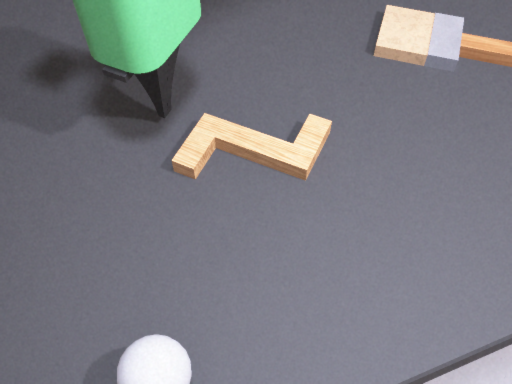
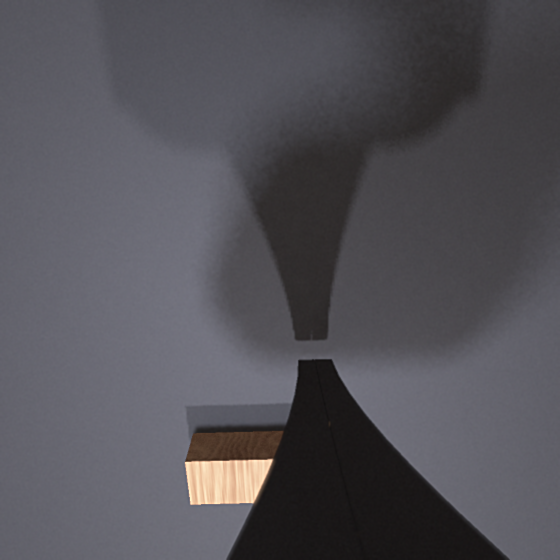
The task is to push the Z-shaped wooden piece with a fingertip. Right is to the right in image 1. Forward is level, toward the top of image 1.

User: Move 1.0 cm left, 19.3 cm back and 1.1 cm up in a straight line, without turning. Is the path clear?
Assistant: Yes.
